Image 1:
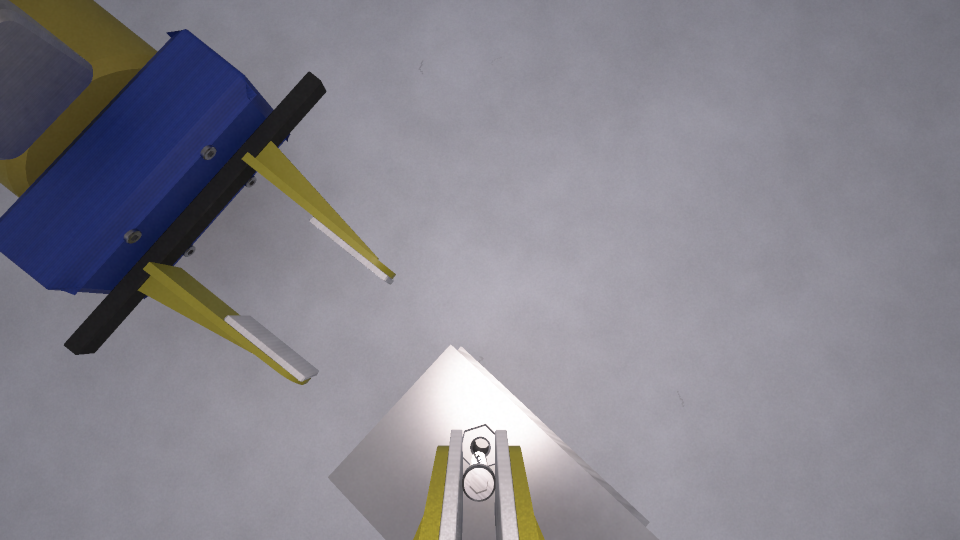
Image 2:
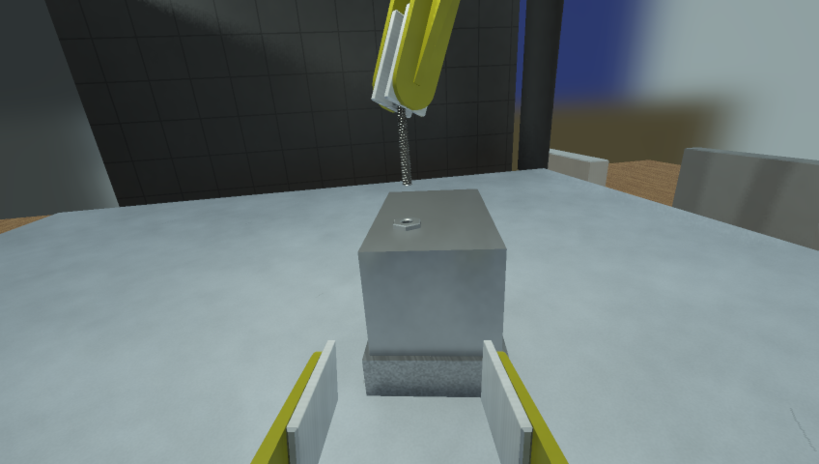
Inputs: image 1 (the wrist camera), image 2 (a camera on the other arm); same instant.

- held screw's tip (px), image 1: (478, 459)
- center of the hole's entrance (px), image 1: (480, 447)
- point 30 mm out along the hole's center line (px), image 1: (475, 462)
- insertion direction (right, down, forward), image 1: [0.04, 0.24, 0.97]
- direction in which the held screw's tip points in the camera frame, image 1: [0.00, 0.23, 0.97]
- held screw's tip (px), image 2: (407, 184)
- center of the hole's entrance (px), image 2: (406, 221)
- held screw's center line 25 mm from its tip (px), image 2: (402, 118)
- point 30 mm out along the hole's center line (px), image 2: (402, 145)
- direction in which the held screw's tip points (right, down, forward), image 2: [0.08, 0.95, 0.32]
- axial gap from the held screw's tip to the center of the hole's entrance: 15 mm
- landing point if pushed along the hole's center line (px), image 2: (409, 220)
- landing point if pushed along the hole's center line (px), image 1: (480, 452)
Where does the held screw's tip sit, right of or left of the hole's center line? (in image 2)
right
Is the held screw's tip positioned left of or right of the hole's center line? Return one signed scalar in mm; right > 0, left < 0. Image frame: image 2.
1
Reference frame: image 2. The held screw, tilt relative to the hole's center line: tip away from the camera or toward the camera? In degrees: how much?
toward, 2 degrees
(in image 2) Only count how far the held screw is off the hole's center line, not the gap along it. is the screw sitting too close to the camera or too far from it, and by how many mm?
too far from the camera, 1 mm
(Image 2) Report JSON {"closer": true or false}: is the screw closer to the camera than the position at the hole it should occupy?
{"closer": false}
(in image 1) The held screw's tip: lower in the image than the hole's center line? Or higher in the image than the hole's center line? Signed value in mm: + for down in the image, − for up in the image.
1
